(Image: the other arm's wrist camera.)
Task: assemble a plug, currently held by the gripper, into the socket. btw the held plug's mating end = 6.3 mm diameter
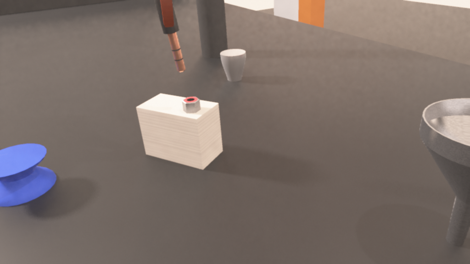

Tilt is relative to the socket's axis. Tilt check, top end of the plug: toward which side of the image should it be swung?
Right
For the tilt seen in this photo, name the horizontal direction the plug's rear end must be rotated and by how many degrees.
Right, 7°
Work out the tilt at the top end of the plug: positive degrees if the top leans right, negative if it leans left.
-7°
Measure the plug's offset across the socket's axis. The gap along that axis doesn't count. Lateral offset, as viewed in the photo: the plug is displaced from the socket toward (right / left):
Left
